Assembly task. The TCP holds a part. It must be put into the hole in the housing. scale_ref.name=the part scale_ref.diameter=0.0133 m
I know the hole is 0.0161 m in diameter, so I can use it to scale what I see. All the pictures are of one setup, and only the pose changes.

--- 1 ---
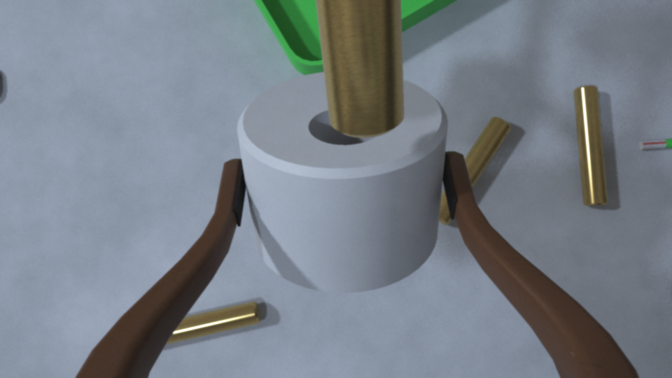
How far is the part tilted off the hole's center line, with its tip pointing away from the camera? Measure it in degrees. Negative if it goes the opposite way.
-2
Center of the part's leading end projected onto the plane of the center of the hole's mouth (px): (367, 173)
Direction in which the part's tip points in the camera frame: [0.09, 0.82, 0.57]

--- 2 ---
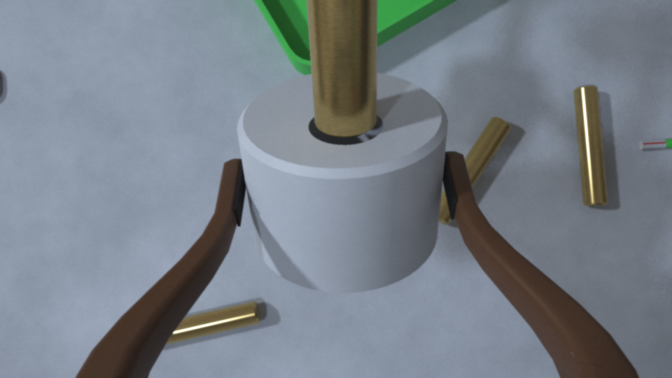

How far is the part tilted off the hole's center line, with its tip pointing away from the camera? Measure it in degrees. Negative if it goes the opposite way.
0
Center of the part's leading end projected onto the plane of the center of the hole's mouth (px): (345, 125)
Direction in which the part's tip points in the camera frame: [0.04, 0.80, 0.59]
